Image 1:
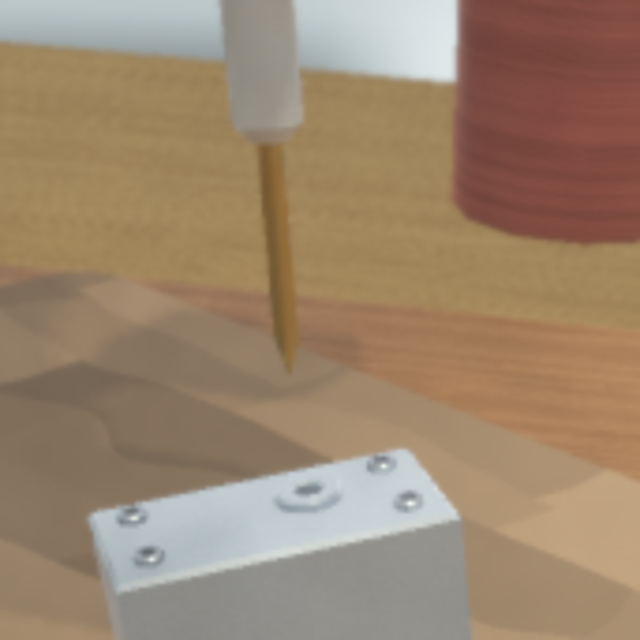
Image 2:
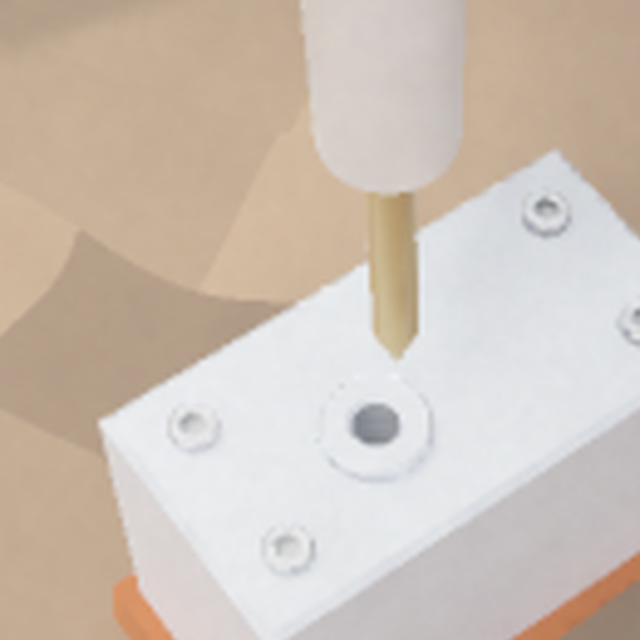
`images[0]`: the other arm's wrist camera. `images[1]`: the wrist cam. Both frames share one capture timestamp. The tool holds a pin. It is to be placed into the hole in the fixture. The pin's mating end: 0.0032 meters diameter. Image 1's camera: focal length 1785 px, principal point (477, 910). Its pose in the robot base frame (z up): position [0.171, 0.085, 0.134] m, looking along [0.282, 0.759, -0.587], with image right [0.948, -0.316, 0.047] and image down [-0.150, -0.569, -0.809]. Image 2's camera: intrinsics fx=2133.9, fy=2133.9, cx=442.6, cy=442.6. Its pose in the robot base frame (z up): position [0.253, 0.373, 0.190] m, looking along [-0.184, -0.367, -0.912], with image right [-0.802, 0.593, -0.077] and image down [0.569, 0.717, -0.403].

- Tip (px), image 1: (289, 373)
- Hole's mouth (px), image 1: (307, 487)
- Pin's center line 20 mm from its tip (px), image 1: (275, 213)
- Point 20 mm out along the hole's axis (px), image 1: (286, 342)
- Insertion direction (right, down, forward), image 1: [0.07, 0.78, 0.62]
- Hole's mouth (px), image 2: (376, 421)
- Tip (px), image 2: (396, 358)
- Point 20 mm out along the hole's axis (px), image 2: (375, 285)
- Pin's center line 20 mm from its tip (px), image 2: (391, 219)
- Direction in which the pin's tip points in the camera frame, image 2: [0.00, 0.40, 0.92]
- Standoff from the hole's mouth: 14.7 mm
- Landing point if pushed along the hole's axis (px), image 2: (395, 454)
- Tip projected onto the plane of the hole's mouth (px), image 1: (304, 478)
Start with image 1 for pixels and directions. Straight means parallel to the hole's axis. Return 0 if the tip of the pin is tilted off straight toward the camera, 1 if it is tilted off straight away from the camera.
0
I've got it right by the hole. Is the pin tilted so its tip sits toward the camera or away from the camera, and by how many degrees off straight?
Tip toward the camera, 3.5°
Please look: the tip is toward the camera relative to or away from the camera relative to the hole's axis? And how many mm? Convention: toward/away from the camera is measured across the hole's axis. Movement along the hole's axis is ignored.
Away, 3.2 mm
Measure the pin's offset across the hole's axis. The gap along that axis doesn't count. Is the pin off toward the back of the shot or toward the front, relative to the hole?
Toward the back
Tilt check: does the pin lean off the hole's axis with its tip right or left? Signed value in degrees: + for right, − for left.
-3.0
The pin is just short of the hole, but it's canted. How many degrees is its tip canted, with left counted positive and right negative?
+3.0°
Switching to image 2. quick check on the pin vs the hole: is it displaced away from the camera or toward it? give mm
toward the camera, 2.8 mm
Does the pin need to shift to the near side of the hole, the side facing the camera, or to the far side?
far
